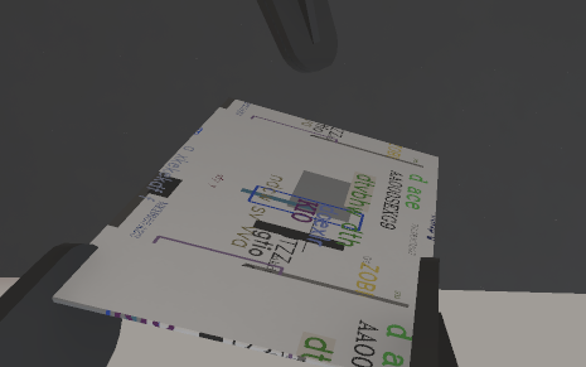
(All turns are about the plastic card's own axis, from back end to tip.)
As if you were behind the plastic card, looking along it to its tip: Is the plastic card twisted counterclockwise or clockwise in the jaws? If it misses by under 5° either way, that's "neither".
clockwise

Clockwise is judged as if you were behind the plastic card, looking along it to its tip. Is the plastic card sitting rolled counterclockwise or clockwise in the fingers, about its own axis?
clockwise

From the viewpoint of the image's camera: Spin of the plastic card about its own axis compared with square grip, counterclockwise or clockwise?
clockwise

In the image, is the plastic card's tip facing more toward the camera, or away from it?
away

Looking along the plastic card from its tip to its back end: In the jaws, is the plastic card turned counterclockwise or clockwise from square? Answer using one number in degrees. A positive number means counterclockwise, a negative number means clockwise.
15
